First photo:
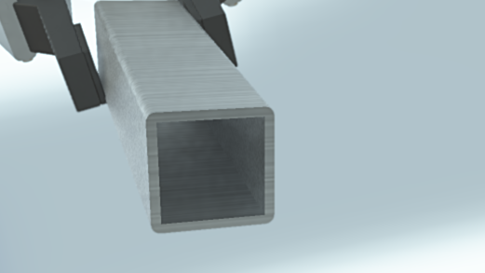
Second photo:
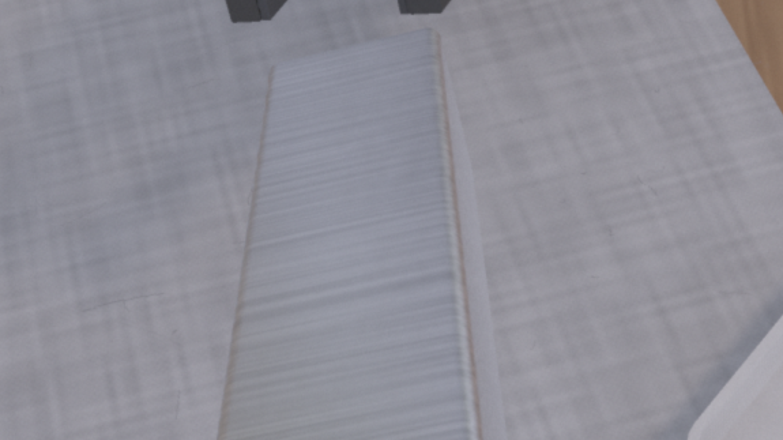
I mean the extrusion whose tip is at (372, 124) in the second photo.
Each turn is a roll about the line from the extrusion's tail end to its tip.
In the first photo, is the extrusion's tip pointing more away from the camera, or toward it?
Toward
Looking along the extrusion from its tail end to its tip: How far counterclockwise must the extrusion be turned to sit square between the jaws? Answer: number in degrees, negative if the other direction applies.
-14.1
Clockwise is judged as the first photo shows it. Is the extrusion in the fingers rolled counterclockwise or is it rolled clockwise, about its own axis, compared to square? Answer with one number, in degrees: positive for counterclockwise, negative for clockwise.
-14.1
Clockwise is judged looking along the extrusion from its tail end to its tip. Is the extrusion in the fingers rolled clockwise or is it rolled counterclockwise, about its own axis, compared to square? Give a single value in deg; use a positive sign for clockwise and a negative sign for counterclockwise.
-14.1
